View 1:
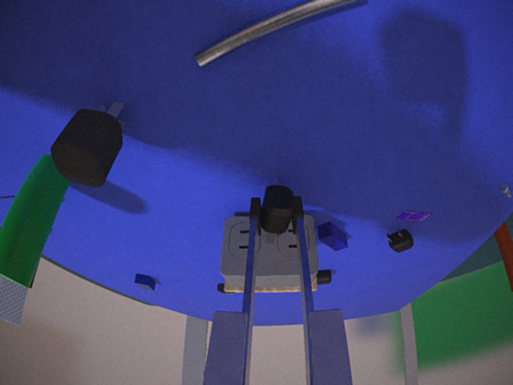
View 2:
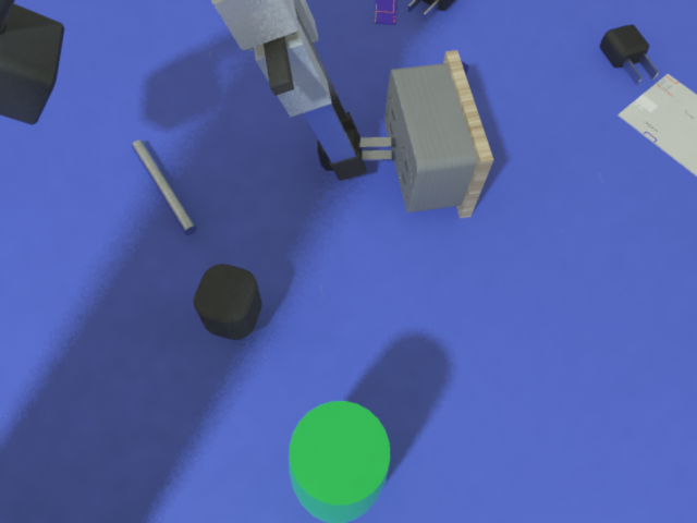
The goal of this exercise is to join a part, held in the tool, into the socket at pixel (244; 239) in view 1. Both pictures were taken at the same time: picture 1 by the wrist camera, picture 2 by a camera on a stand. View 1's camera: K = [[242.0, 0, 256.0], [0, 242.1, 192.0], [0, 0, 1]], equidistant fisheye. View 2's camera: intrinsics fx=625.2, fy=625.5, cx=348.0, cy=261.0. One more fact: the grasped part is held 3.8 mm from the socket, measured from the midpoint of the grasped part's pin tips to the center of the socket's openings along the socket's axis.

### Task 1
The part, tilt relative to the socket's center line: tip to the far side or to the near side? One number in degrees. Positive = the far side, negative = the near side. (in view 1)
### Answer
-5

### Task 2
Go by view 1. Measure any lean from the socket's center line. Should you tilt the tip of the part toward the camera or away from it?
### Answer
away

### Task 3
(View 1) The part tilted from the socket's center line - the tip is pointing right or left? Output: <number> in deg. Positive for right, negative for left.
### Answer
-13

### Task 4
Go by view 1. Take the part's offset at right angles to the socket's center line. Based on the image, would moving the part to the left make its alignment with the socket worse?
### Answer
No

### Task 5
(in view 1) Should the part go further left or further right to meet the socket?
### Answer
left

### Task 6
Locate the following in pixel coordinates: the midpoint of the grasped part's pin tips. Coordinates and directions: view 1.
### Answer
[268, 235]

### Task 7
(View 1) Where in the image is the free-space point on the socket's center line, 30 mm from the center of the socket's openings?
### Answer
[238, 219]

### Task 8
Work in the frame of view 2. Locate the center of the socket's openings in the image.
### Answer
[405, 172]

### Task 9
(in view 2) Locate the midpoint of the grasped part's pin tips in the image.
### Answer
[391, 148]

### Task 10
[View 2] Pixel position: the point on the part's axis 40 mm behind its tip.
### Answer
[323, 150]

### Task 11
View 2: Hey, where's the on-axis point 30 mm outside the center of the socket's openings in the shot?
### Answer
[352, 179]

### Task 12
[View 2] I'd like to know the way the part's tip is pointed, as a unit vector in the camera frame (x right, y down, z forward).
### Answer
[0.99, -0.01, -0.10]

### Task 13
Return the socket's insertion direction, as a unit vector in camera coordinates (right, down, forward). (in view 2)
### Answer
[0.98, -0.14, 0.10]

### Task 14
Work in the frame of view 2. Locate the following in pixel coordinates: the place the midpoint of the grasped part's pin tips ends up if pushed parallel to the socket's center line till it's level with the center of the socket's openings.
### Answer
[398, 148]

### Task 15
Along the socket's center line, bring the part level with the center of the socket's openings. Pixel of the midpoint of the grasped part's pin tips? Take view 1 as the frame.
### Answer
[268, 237]
